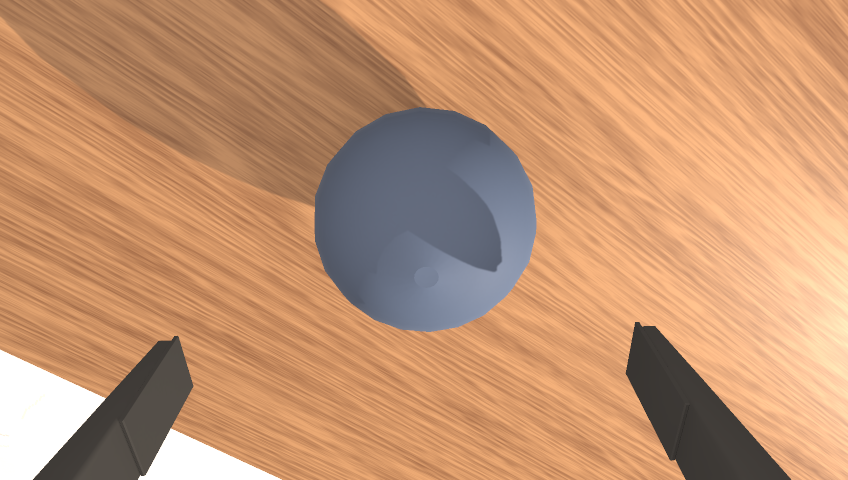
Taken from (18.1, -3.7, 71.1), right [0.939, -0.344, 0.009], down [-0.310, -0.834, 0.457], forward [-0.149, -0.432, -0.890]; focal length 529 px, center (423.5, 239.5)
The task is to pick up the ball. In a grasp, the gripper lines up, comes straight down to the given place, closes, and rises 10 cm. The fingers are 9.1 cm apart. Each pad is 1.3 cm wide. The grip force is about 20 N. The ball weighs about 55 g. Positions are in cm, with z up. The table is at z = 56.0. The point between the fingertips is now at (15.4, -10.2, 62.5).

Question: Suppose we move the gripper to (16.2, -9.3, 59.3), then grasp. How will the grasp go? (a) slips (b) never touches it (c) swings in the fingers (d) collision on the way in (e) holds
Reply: e

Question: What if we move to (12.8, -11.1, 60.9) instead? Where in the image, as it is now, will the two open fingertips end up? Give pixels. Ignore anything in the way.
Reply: (137, 370) and (505, 360)

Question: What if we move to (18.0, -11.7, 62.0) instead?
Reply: (335, 360) and (751, 348)

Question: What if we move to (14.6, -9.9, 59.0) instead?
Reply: (204, 271) and (550, 261)

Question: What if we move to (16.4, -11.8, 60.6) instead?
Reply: (286, 343) and (653, 331)
